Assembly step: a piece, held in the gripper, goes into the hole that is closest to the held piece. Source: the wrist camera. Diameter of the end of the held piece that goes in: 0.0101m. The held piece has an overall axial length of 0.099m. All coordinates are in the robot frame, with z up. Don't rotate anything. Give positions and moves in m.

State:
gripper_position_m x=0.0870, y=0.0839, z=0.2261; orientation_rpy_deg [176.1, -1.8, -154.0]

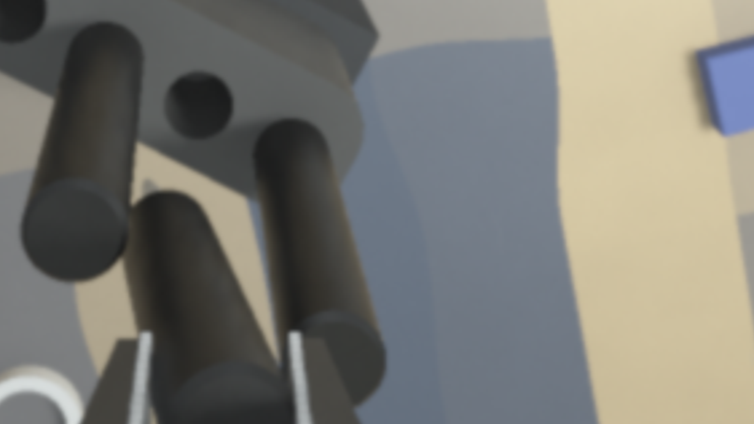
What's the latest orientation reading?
[176.1, -1.8, -154.0]

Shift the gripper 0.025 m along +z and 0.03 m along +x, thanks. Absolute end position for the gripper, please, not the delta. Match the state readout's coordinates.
x=0.1170, y=0.0839, z=0.2511
